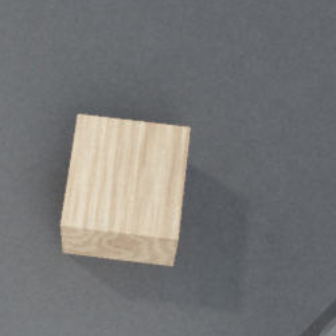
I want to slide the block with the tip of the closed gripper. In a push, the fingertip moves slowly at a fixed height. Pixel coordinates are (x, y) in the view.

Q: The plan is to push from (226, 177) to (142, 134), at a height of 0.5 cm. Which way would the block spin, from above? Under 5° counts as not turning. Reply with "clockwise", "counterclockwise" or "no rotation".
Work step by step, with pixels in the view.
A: In the view, it goes mostly left.
The center of mass is at (125, 190). Projected to the push's height, it's at (125, 201).
The push's line passes above the center of mass.
Pushing left, above the center of mass, turns it counterclockwise.
Answer: counterclockwise
